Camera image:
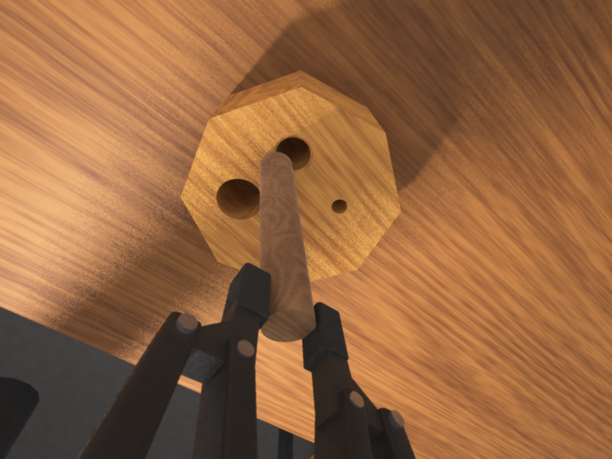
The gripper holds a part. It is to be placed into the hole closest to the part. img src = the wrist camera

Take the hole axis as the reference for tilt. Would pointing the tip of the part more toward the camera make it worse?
Yes

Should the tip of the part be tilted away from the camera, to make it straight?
Yes

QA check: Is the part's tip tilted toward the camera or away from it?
The tip is tilted 7.8° toward the camera.

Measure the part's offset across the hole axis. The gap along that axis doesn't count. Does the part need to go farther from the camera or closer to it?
Closer to the camera, by 7.1 mm.

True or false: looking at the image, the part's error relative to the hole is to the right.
False

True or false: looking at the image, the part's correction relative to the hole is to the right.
True

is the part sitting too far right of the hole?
no

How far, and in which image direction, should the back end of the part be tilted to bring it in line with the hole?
6.2° to the left
